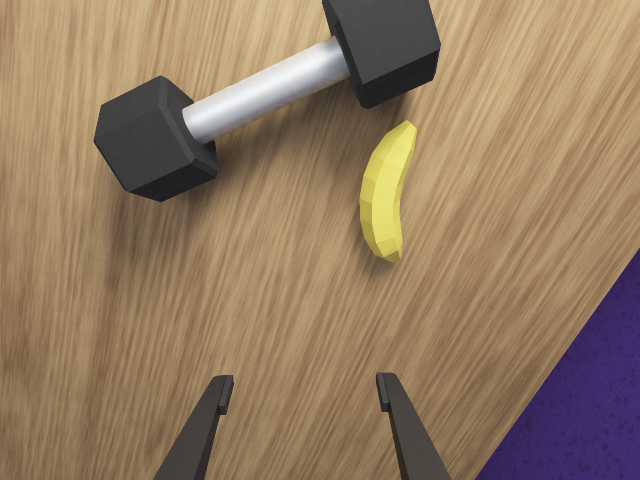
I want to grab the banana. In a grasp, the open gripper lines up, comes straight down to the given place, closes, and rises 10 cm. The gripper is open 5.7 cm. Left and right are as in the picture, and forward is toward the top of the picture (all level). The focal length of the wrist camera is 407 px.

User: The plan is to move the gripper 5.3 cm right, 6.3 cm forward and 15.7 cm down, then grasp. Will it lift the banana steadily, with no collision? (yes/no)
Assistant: yes

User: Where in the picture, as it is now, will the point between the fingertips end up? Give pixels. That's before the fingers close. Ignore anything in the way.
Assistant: (384, 148)

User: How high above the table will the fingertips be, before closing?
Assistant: 0.5 cm
